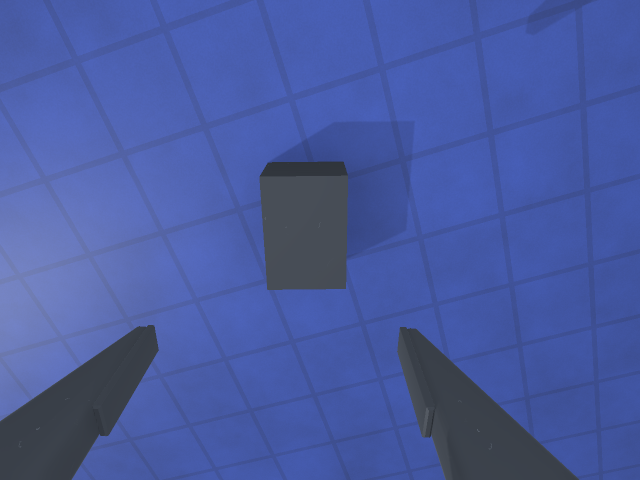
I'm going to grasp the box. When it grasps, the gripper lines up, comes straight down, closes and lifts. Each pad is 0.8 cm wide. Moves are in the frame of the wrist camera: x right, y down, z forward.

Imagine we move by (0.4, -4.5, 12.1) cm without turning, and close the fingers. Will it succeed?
Yes

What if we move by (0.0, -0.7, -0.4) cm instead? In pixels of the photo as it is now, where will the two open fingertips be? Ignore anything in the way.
(150, 315) and (401, 317)

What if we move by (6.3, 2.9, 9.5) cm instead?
(357, 347) and (483, 347)

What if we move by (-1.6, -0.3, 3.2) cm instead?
(150, 305) and (335, 306)

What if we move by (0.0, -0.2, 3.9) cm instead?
(201, 306) and (377, 308)

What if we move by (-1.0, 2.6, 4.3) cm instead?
(179, 376) and (349, 377)

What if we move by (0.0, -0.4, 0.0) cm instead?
(157, 322) and (398, 323)

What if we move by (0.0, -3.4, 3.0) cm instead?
(193, 218) and (380, 220)
